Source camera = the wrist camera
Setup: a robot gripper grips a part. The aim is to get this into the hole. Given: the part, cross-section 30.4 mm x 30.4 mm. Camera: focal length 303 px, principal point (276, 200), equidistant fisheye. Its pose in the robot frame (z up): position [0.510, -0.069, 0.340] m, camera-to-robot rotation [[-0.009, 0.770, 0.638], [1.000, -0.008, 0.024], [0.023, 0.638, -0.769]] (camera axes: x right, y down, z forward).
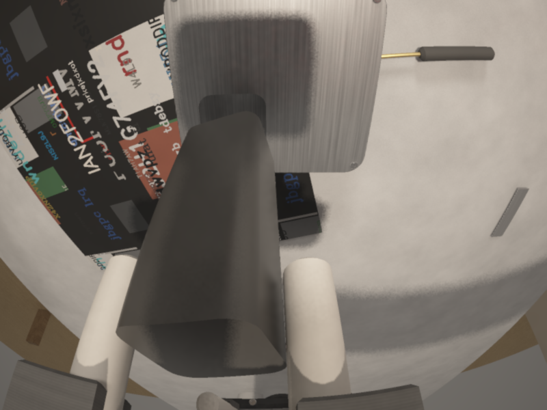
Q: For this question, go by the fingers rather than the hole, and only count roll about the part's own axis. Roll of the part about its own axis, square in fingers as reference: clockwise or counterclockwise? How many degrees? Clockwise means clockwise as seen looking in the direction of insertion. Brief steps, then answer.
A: Across its leading end, its midline runs from (196, 161) to (267, 141)
Square in the fingers, that would run from (193, 152) to (269, 150)
So it's rolled about 15° counterclockwise
Answer: 15° counterclockwise
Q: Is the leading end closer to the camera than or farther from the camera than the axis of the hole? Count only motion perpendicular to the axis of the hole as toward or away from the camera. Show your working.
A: Leading end at (230, 151), hole at (233, 125)
Gap along the axis ≈ 28.2 mm
Pushed straight in, it lands at (237, 122)
Its miss has a component of 3.8 px closer to the camera
Scale that way ≈ 1.87 px/mm
Offset = 3.8 / 1.87 = 2.0 mm
Answer: Closer
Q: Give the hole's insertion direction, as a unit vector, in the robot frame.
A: [0.00, 0.00, -1.00]
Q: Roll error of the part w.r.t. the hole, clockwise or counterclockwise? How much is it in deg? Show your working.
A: Across its leading end, its midline runs from (196, 161) to (267, 141)
Matched to the hole, that would run from (193, 152) to (269, 150)
So it's rolled about 15° counterclockwise
Answer: 15° counterclockwise
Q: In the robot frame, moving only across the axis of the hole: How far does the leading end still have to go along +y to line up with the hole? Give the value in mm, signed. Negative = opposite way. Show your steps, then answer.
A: Move right ≈ -1.5 mm, along [0.25, 0.97, 0.00]
Move farther from the camera ≈ 2.0 mm, along [0.97, -0.25, 0.00]
y: -1.5 × 0.97 + 2.0 × -0.25 = -2.0 mm
Answer: -2.0
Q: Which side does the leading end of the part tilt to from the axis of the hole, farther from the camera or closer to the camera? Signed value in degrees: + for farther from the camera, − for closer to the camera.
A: 0
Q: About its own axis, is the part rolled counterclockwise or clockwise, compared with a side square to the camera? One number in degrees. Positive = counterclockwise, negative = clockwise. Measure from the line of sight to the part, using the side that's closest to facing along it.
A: 28
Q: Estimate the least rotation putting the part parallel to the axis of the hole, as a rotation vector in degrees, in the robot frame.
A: [1, 0, 0]
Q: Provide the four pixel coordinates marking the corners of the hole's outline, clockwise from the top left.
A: (197, 95), (265, 93), (266, 152), (204, 153)
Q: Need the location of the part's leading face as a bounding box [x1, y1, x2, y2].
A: [181, 107, 277, 189]
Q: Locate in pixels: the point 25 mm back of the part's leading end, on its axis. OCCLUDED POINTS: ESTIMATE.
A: (224, 189)
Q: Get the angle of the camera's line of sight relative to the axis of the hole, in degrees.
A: 26
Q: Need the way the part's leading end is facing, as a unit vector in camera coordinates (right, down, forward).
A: [-0.04, -0.64, 0.77]
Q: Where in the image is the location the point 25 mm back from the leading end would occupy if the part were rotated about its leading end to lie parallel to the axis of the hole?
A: (223, 189)
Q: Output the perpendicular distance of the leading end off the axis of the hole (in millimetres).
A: 2.5
